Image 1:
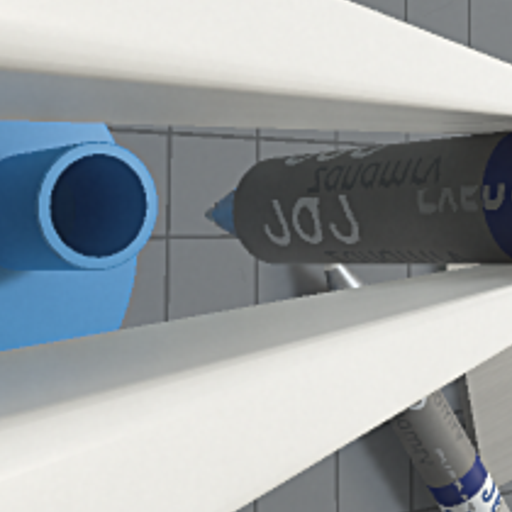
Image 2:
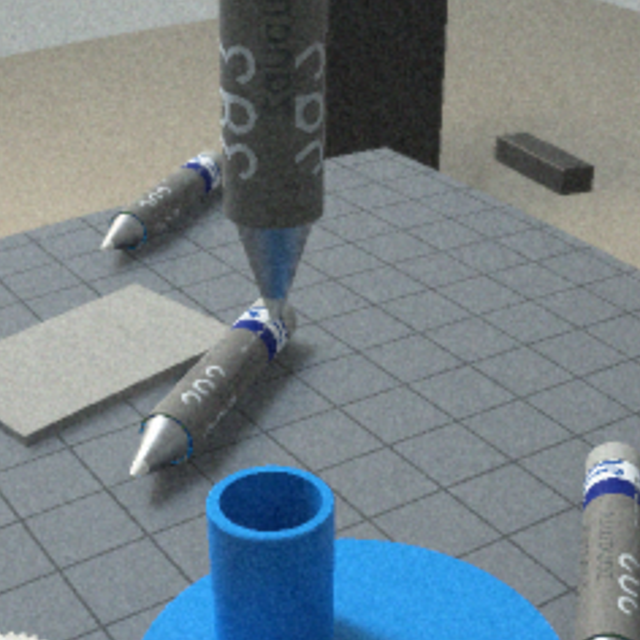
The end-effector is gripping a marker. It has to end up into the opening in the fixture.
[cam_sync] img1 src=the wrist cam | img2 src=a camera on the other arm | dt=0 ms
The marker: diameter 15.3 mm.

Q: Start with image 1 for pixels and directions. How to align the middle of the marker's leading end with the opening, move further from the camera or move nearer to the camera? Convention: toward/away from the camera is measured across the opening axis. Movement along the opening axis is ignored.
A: nearer
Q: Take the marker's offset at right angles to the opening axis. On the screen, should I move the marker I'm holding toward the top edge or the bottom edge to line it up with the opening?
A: top
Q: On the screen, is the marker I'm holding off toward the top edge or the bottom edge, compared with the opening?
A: bottom
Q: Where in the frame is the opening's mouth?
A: [99, 205]
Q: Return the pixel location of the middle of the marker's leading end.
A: [209, 214]
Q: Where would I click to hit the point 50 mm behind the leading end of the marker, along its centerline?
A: [418, 202]
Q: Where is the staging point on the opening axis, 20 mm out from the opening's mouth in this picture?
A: [155, 200]
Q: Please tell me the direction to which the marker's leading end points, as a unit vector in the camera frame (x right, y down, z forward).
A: [-0.68, 0.11, 0.73]
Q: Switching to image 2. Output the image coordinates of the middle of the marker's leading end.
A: [275, 319]
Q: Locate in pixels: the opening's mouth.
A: [270, 500]
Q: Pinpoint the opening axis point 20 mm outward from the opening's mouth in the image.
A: [268, 402]
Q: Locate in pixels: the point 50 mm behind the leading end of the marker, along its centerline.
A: [272, 14]
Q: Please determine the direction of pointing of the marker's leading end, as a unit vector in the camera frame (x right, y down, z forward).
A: [-0.01, 0.75, 0.66]
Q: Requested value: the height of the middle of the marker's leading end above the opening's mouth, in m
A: 0.034 m
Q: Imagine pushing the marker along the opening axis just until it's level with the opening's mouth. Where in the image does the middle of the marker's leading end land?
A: [278, 490]
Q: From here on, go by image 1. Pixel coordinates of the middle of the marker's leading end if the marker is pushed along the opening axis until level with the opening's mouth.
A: [109, 221]
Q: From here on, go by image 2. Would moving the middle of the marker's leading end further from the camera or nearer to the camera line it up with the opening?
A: nearer
